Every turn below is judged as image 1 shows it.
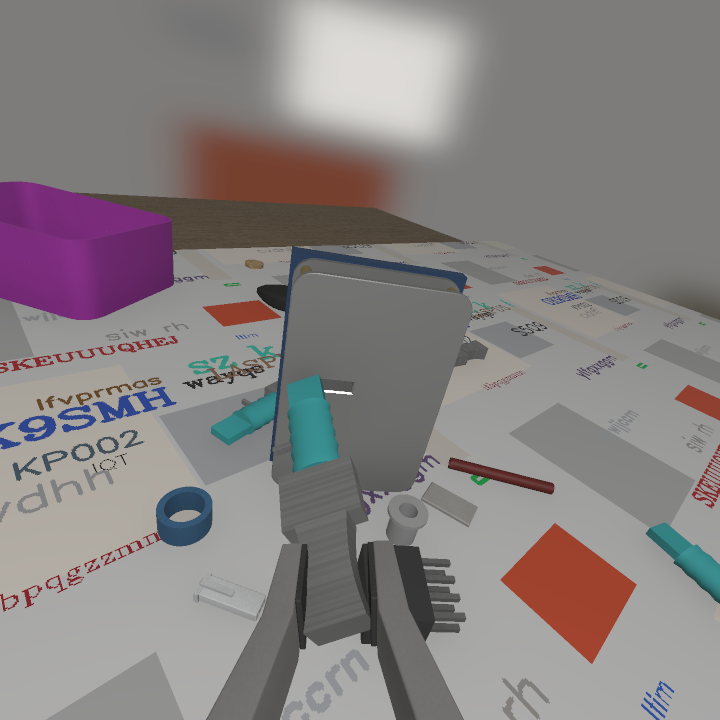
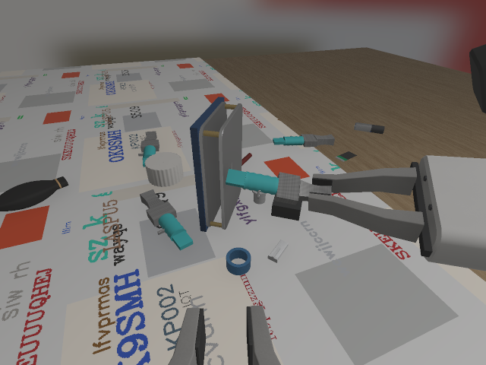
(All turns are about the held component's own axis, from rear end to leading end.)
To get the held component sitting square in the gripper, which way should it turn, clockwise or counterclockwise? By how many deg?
clockwise, 14.4°
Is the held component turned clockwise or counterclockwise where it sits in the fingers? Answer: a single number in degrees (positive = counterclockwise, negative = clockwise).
14.4
